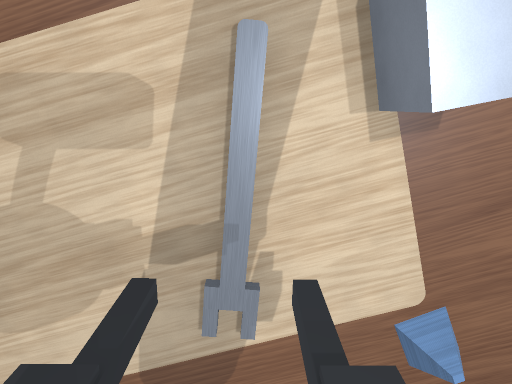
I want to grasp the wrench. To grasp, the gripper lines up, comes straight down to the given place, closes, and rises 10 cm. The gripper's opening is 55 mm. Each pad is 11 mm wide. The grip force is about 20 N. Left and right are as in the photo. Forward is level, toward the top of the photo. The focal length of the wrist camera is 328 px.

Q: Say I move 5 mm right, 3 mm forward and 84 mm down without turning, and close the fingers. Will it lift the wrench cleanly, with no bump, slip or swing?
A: No

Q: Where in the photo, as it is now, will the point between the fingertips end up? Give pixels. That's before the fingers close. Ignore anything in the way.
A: (242, 215)

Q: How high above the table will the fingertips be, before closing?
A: 19 mm

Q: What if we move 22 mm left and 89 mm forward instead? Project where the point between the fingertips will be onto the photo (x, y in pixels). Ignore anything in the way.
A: (153, 55)

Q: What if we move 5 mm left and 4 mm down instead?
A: (215, 285)

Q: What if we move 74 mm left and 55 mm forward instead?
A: (19, 157)

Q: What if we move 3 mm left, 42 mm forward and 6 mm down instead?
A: (217, 186)

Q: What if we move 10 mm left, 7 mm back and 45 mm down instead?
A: (214, 257)

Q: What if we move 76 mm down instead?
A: (234, 224)

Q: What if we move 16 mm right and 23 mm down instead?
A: (261, 263)
